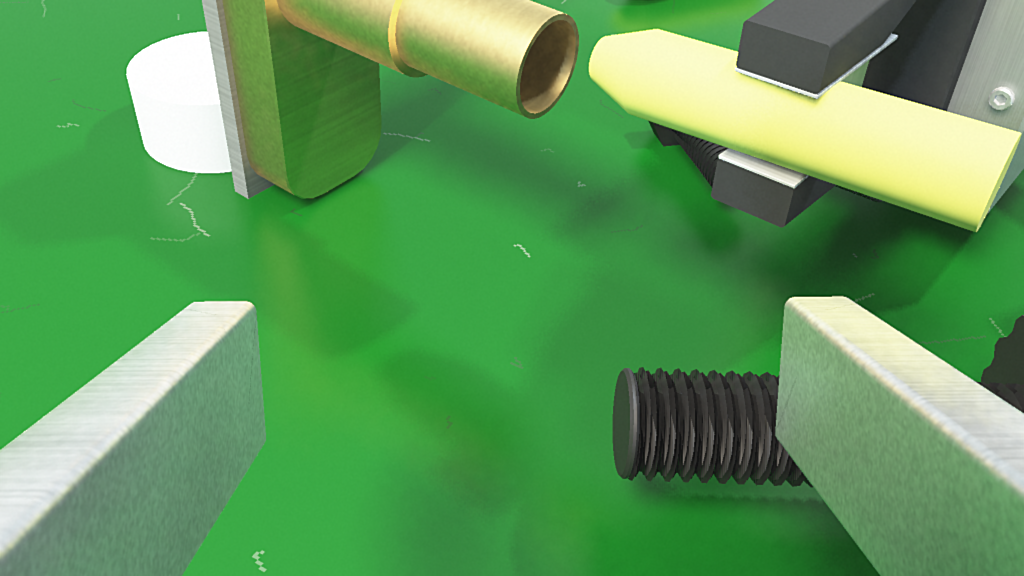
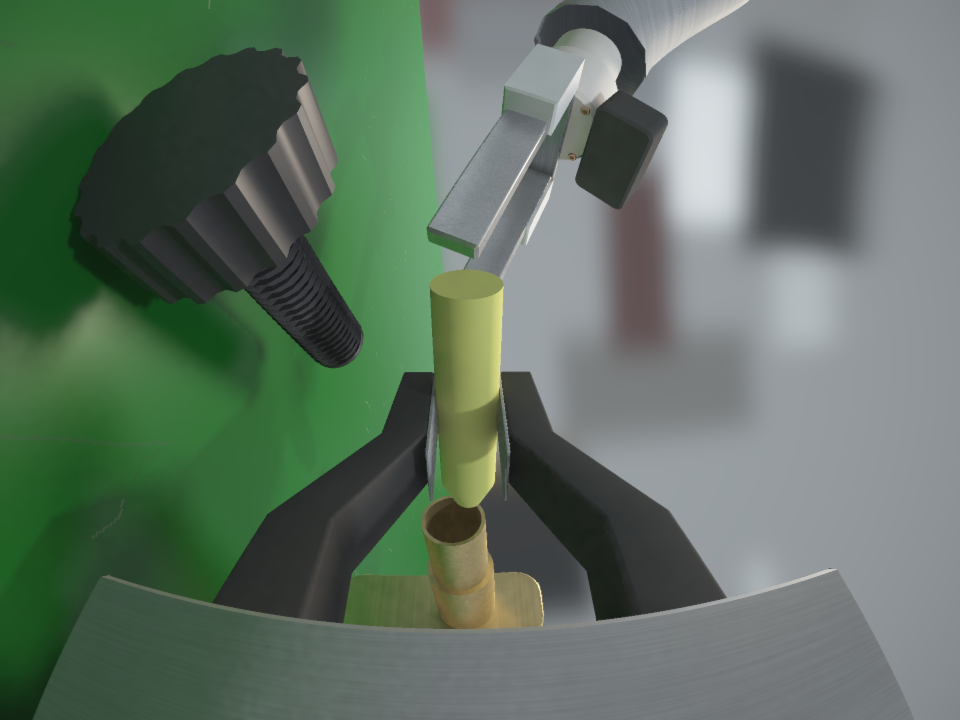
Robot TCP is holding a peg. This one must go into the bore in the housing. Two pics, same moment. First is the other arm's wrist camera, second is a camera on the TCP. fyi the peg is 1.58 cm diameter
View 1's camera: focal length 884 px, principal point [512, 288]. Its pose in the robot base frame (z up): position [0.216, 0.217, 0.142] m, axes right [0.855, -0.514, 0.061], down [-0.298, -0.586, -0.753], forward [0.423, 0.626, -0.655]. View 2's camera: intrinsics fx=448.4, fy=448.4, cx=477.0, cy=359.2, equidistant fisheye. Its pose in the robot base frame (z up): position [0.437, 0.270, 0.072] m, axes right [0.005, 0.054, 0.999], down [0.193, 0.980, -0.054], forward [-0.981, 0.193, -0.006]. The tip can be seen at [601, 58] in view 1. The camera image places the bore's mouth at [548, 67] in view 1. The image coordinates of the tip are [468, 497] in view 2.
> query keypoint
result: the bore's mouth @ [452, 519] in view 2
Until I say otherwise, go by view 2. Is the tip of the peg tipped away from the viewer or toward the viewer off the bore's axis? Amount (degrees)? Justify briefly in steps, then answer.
Tip at [468, 497]
50 mm back along its center line: [467, 363]
If it were straight, that would be at [455, 362]
The difference has a component of 2.3 px toward the viewer
At about 2.31 px/mm, that's 2.3 / 2.31 = 1.0 mm
Its tail end leans asin(1.0 / 50) = 1° that way, so its tip points away from the viewer
So: 1 degree away
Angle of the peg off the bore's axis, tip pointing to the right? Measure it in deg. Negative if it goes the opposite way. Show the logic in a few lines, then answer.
Tip at [468, 497]
50 mm back along its center line: [467, 363]
If it were straight, that would be at [455, 362]
The difference has a component of 11.1 px to the right
At about 4.2 px/mm, that's 11.1 / 4.2 = 2.6 mm
Its tail end leans asin(2.6 / 50) = 3° that way, so its tip points to the left
So: -3
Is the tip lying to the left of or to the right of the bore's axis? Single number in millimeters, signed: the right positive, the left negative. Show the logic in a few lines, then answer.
Tip at [468, 497], bore at [452, 519]
Gap along the axis ≈ 11.5 mm
Pushed straight in, it lands at [470, 518]
Its miss has a component of 17.7 px to the right
Scale that way ≈ 3.05 px/mm
Offset = 17.7 / 3.05 = 5.8 mm
So: +5.8
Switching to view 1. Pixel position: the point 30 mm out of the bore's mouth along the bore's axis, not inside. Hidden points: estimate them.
[681, 121]
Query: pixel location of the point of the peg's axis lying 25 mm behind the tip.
[722, 97]
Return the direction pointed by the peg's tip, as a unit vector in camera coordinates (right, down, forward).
[-0.81, -0.38, 0.45]
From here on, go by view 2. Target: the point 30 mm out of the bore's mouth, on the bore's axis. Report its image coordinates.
[443, 456]
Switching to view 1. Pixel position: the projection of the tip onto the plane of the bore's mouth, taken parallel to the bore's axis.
[551, 39]
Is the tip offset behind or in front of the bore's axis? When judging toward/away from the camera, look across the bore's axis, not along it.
in front
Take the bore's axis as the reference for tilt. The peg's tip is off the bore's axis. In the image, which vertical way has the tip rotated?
Down
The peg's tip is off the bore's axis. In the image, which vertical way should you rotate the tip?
Up
